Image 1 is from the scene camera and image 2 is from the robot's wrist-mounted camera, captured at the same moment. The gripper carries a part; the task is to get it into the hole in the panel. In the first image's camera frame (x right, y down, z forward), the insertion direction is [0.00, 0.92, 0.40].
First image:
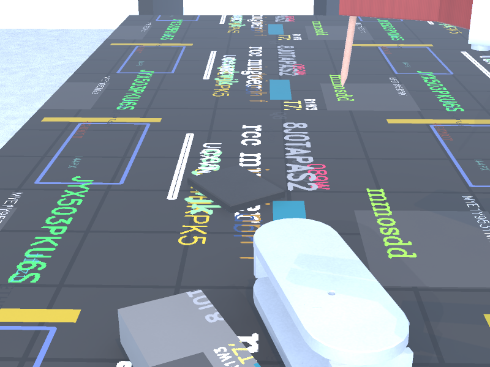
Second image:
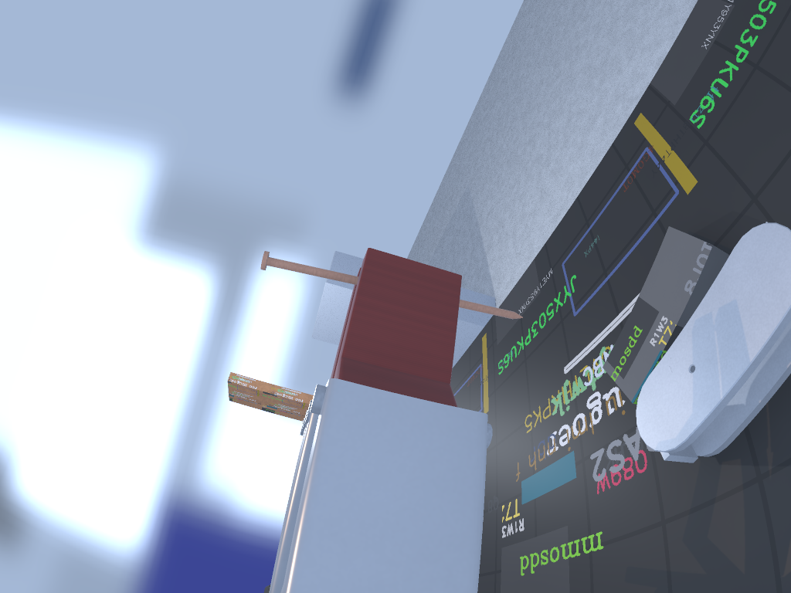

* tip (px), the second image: (522, 317)
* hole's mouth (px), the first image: (331, 292)
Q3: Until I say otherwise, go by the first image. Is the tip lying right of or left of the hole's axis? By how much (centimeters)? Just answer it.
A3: 0.01 cm left
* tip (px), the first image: (342, 86)
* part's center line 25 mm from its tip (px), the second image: (432, 297)
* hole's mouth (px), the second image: (692, 368)
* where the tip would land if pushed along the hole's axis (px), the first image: (331, 292)
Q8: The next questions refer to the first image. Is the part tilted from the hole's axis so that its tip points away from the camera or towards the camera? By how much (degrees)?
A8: 2° towards
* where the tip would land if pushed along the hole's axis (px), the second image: (691, 368)
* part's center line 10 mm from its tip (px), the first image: (347, 51)
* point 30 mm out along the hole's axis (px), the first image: (336, 208)
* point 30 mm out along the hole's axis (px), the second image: (631, 350)
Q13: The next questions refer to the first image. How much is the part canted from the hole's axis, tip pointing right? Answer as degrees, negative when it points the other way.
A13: -6
